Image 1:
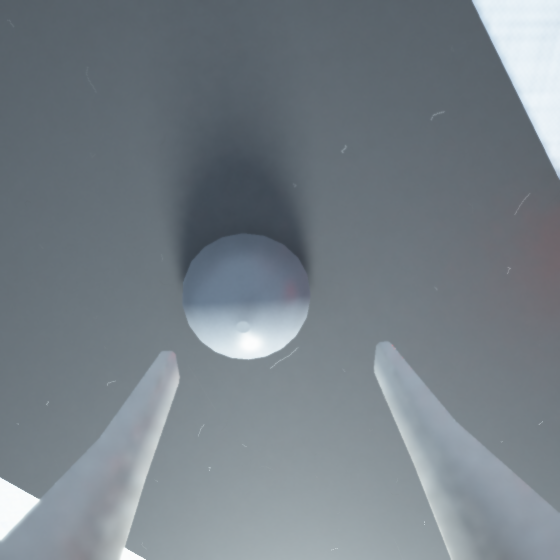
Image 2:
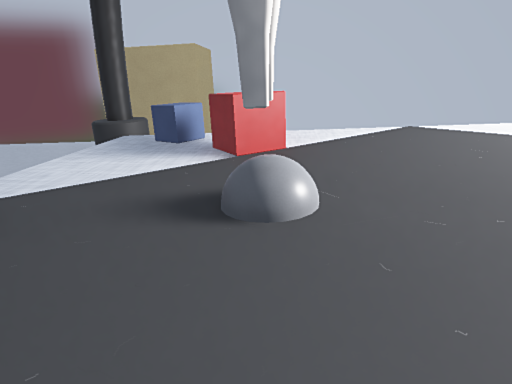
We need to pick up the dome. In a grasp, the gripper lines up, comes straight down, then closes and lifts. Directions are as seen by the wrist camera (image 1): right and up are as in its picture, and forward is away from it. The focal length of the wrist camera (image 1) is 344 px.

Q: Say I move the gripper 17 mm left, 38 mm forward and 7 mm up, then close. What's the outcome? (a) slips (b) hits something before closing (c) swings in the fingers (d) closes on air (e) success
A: a

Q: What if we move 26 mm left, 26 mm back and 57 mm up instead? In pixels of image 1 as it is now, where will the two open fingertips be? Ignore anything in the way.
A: (31, 148) and (294, 140)
